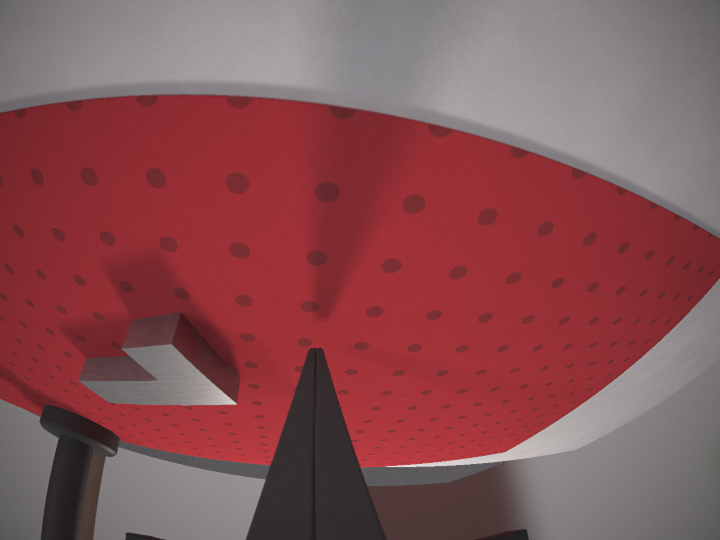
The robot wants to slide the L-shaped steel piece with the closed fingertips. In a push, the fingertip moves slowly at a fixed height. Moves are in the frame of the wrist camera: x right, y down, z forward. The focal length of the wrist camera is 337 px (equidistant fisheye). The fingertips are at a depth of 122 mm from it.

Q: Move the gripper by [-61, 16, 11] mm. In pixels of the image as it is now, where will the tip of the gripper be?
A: [187, 373]

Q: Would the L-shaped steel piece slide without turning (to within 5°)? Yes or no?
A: Yes
